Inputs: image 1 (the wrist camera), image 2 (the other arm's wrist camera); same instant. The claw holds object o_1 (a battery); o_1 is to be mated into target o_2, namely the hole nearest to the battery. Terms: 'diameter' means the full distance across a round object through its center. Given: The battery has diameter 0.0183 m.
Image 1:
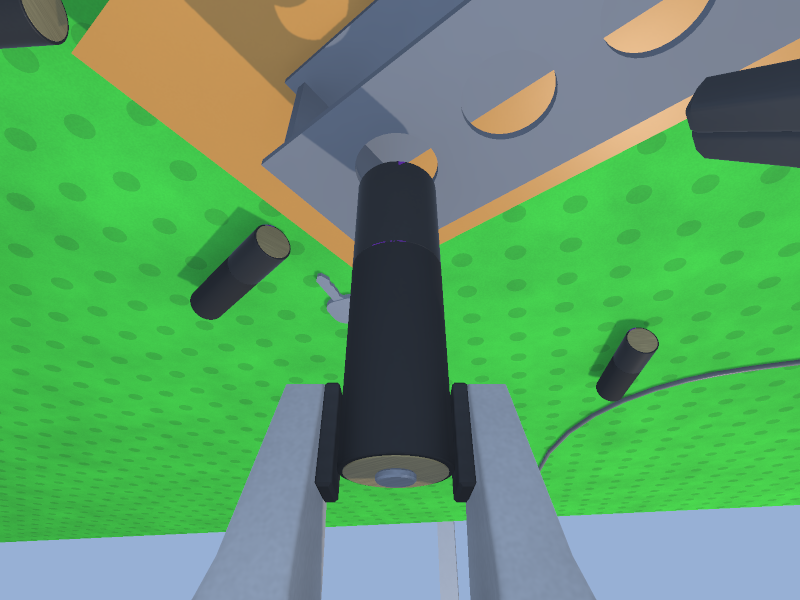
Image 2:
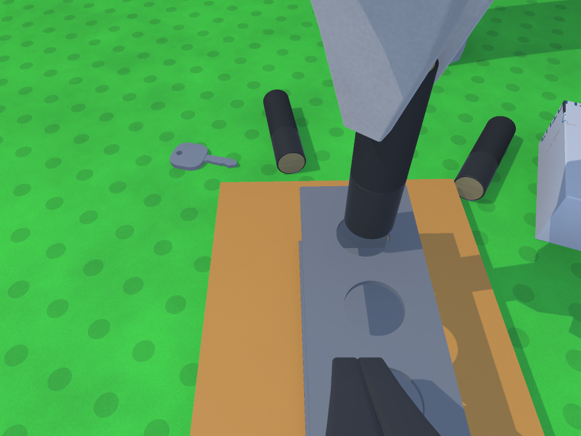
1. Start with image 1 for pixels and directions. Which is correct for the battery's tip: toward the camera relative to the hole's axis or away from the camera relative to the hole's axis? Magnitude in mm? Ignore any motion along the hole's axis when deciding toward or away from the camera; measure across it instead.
Toward, 1.2 mm
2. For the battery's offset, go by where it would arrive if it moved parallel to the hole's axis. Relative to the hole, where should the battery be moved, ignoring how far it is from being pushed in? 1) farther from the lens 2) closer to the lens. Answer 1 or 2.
1
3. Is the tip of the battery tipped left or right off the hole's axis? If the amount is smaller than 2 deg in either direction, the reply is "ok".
ok
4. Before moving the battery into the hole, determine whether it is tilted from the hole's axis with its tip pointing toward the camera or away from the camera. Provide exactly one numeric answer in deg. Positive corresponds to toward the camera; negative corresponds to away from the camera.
1
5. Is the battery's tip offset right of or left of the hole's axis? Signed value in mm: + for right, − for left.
0.1
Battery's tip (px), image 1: (397, 191)
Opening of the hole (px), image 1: (396, 169)
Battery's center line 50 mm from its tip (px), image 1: (396, 384)
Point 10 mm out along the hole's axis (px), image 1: (396, 195)
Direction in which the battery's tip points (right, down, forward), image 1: [0.00, -0.80, 0.60]
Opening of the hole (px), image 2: (363, 234)
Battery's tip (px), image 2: (369, 220)
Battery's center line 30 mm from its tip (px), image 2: (381, 160)
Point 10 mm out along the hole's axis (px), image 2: (366, 218)
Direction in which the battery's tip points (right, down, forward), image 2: [0.01, 0.63, 0.77]
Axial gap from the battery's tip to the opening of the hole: 9.9 mm
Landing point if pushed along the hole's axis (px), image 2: (365, 236)
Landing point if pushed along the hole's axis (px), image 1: (397, 165)
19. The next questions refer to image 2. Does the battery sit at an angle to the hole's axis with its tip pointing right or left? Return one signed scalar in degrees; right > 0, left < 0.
1
